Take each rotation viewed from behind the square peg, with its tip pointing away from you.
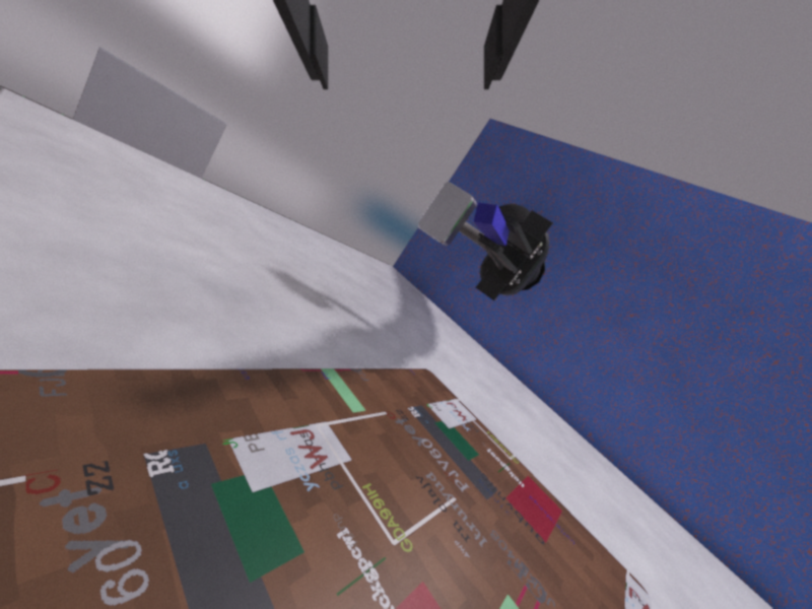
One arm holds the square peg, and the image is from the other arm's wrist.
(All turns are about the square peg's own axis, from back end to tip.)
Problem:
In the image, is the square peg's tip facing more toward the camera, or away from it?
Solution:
Toward

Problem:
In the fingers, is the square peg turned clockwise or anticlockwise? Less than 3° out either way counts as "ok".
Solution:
Clockwise
